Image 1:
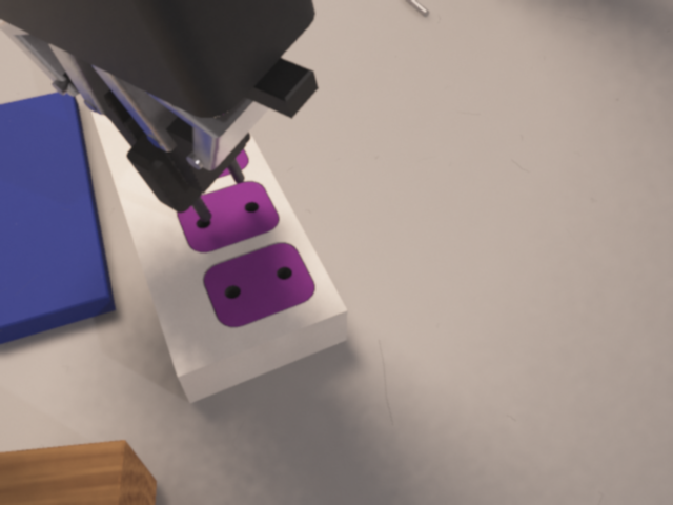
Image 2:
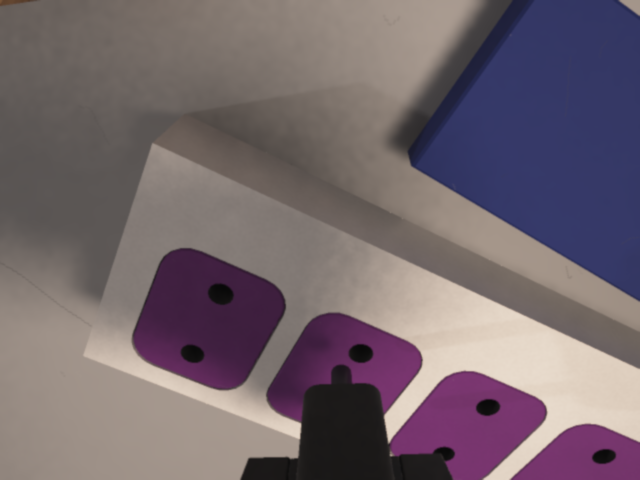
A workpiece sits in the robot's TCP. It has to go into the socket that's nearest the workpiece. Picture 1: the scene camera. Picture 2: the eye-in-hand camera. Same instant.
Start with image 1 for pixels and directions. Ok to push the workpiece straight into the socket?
Not yet. Tilt the workpiece's back end 11° right and 5° away from the camera, pivoting on its tip. Roll it 29° clockwise, as seen from its back end. Then guide it straight in.
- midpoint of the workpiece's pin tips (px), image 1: (223, 198)
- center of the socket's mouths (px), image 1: (227, 215)
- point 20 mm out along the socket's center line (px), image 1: (219, 177)
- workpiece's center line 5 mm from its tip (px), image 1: (218, 190)
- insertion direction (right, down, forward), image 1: [0.00, 0.61, 0.80]
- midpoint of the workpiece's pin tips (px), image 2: (342, 410)
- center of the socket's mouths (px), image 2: (341, 380)
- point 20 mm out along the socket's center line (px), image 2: (338, 452)
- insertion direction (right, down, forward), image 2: [0.07, -0.50, 0.86]
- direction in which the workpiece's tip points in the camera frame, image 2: [0.02, -0.31, 0.95]
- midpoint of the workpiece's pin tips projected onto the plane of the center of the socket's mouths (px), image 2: (343, 381)
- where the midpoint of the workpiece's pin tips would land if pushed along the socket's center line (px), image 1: (227, 214)
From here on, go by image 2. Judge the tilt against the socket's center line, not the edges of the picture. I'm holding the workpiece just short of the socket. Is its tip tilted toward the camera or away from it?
Away from the camera.
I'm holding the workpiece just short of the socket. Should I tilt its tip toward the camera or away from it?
Toward the camera.
